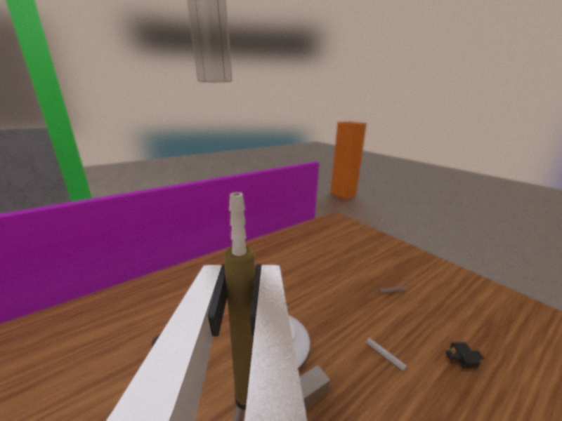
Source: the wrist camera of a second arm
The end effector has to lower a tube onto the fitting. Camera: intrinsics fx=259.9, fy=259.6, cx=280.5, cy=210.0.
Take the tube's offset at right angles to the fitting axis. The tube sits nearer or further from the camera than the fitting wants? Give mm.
Further, 1.9 mm.
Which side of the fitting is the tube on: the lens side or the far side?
the far side
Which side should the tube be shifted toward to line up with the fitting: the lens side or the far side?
the lens side
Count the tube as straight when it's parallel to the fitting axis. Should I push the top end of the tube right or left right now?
Right
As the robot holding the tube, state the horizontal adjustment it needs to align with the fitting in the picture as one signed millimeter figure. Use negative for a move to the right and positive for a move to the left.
-3.7 mm
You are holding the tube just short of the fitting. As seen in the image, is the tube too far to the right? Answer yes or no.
No
